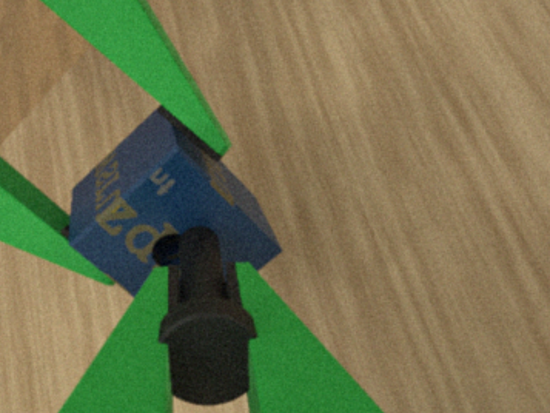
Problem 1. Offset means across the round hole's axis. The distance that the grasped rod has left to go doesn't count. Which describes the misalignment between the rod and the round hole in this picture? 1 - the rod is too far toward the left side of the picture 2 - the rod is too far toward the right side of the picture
2

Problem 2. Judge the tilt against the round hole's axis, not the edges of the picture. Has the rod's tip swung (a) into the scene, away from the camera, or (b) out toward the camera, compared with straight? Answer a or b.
a

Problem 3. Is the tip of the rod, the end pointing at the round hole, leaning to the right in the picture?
Yes
